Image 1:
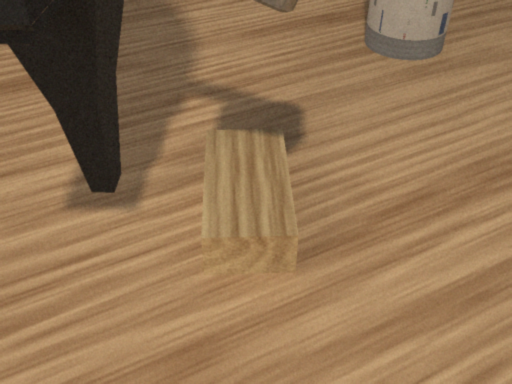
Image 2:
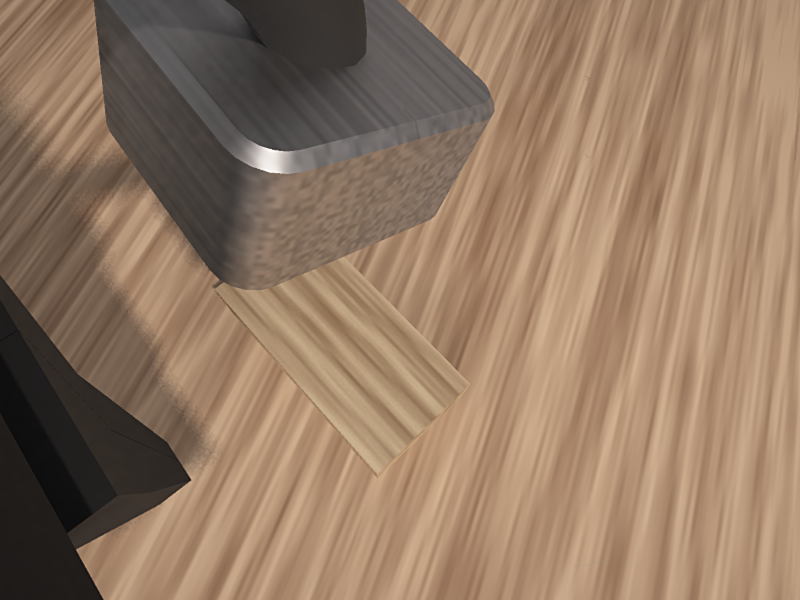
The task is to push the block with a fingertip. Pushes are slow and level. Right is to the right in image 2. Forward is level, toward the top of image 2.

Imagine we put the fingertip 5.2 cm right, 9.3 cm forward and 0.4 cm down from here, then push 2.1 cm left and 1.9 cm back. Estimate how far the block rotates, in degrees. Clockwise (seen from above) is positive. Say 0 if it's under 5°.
-17
